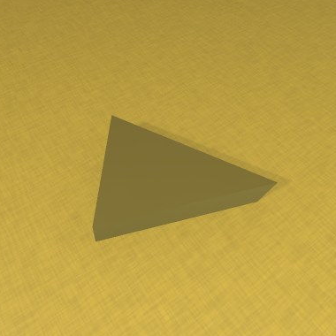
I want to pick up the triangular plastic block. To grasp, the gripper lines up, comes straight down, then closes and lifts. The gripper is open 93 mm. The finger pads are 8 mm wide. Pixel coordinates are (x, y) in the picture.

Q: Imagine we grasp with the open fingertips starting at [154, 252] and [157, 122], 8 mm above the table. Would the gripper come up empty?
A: No.
